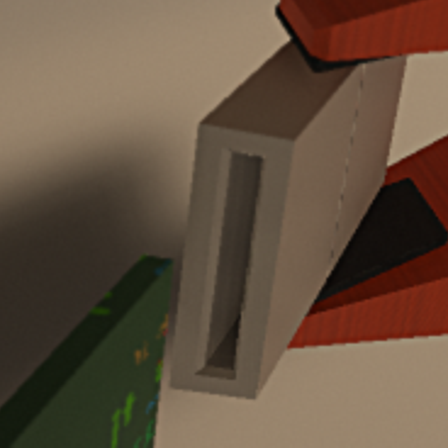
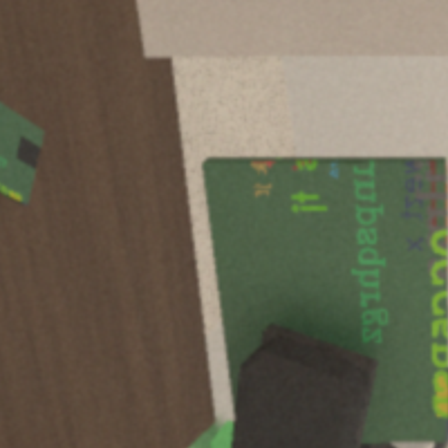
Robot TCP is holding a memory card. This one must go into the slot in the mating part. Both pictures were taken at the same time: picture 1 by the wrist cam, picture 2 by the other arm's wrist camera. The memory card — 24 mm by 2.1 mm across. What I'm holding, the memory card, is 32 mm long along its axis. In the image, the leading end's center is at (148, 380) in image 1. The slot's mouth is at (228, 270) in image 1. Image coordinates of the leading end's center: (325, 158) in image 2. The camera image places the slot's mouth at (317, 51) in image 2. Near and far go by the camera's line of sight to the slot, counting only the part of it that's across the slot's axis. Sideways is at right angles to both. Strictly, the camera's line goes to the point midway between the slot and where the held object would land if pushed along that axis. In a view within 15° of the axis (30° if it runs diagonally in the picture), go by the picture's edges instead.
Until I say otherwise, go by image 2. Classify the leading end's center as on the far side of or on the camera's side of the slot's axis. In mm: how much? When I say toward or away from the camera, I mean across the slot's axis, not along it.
Camera's side, 0.2 mm

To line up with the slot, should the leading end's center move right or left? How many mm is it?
Left, 0.1 mm

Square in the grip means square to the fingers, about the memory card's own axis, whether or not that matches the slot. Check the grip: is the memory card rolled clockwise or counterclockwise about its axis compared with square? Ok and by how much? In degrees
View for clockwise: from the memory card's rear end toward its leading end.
Clockwise, 16 degrees
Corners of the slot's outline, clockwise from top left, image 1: (227, 155), (259, 160), (230, 375), (200, 371)
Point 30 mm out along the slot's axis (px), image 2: (337, 343)
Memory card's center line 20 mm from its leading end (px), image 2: (338, 343)
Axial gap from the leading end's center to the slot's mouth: 10.0 mm
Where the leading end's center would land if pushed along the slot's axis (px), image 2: (318, 51)
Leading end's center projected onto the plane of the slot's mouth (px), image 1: (230, 271)
